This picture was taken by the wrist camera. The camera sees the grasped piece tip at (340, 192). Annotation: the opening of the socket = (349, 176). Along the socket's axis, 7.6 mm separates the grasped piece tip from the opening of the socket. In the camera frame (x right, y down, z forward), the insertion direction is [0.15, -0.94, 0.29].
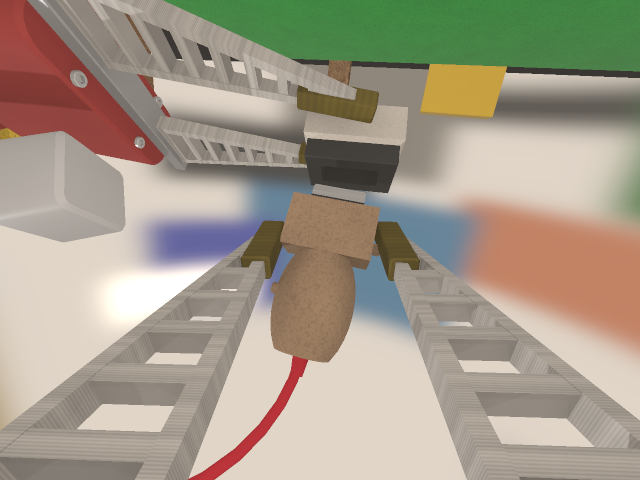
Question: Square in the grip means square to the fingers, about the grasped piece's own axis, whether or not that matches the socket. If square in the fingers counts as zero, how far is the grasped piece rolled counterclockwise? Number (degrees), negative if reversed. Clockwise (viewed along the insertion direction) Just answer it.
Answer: 2.7
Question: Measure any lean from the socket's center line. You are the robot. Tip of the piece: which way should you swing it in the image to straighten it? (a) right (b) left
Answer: b
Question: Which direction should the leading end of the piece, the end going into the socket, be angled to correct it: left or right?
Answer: left
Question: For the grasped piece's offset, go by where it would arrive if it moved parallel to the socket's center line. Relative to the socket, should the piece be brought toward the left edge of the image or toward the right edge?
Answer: It should be brought toward the right edge.
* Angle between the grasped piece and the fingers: 48.7°
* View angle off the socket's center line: 60.0°
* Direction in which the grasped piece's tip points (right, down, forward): [0.23, -0.93, 0.29]
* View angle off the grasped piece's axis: 63.7°
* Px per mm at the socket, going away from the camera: 1.3
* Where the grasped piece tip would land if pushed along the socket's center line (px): (342, 174)
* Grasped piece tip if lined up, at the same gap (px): (346, 194)
